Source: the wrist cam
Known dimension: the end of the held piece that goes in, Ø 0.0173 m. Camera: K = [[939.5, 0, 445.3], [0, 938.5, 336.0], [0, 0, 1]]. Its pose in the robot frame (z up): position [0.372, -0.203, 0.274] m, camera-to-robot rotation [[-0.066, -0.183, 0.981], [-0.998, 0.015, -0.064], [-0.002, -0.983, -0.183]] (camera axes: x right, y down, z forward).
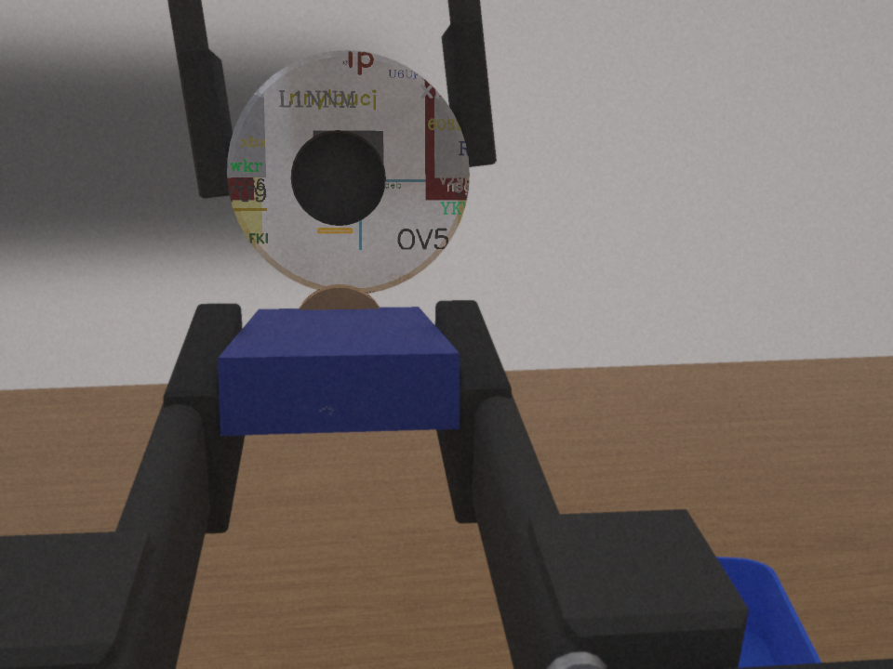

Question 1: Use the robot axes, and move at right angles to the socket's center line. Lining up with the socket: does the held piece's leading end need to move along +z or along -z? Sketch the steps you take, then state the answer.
Move right ≈ 0.0 mm, along [0.04, -1.00, -0.01]
Move down in the image ≈ -29.0 mm, along [-0.05, 0.01, -1.00]
z: 0.0 × -0.01 + -29.0 × -1.0 = 29.0 mm
Answer: +z

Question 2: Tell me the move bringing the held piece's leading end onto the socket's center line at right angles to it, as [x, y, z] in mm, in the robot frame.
[1.5, -0.2, 28.9]

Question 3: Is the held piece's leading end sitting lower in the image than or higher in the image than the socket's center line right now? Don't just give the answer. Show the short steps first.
Tip at (339, 329), socket at (338, 178)
Gap along the axis ≈ 21.1 mm
Pushed straight in, it lands at (340, 316)
Its miss has a component of 138.6 px down in the image
Scale that way ≈ 4.79 px/mm
Offset = 138.6 / 4.79 = 28.9 mm
Answer: lower

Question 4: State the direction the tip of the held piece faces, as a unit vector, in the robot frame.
[1.00, 0.05, -0.05]

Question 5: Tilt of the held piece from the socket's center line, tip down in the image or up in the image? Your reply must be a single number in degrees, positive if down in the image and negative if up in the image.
0

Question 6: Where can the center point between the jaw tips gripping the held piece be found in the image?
(340, 362)

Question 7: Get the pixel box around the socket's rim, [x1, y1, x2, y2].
[291, 130, 385, 225]

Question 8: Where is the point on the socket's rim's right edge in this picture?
(385, 178)

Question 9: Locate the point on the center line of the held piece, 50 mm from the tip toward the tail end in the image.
(340, 373)

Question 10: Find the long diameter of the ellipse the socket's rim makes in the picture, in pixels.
96 px

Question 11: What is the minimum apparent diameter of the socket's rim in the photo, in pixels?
94 px

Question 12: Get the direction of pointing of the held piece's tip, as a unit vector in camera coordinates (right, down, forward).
[-0.11, -0.13, 0.99]

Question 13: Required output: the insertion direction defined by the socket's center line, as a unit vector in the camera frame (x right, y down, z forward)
[-0.10, -0.13, 0.99]
